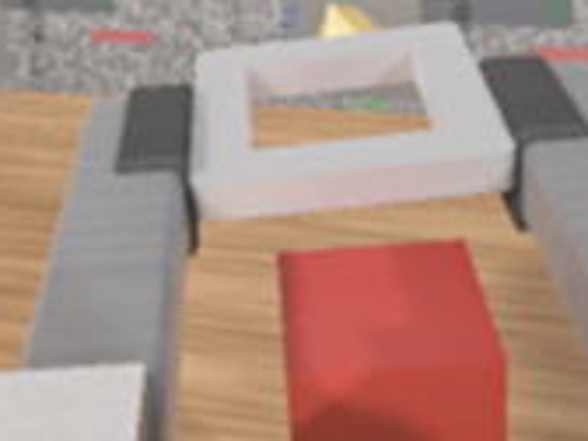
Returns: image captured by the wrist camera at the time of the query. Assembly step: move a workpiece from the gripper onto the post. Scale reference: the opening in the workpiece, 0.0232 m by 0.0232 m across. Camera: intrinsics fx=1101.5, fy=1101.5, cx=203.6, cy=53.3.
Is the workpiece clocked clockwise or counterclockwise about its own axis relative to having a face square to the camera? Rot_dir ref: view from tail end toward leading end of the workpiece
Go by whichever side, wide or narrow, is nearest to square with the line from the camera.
counterclockwise

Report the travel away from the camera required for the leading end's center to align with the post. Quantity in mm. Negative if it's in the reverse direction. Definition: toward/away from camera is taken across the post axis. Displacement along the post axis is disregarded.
-25.4

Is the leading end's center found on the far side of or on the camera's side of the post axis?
far side

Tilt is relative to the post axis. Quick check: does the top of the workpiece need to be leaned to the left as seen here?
No.

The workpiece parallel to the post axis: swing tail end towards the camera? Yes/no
no

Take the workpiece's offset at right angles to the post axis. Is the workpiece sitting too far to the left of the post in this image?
Yes
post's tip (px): (381, 301)
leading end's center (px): (340, 130)
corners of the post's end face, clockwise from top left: (276, 251), (464, 238), (508, 360), (284, 375)
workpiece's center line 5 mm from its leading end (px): (336, 96)
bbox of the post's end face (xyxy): [276, 238, 508, 375]
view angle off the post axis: 54 deg
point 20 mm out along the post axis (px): (374, 143)
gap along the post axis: 8.5 mm
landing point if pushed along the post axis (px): (343, 187)
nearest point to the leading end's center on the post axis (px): (378, 236)
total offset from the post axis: 25.7 mm
